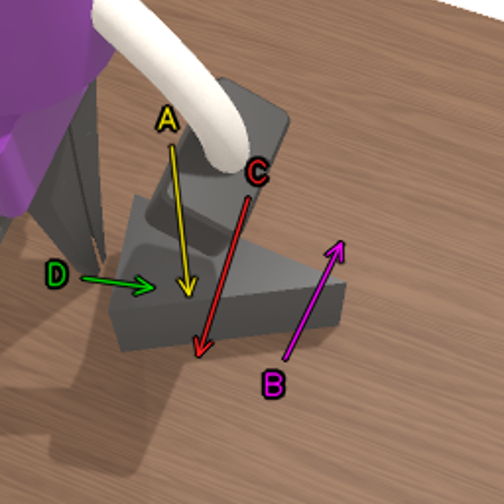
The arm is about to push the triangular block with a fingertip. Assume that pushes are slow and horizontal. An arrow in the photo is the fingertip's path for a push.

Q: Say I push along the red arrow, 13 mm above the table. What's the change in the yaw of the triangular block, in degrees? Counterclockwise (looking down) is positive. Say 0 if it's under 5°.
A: -30
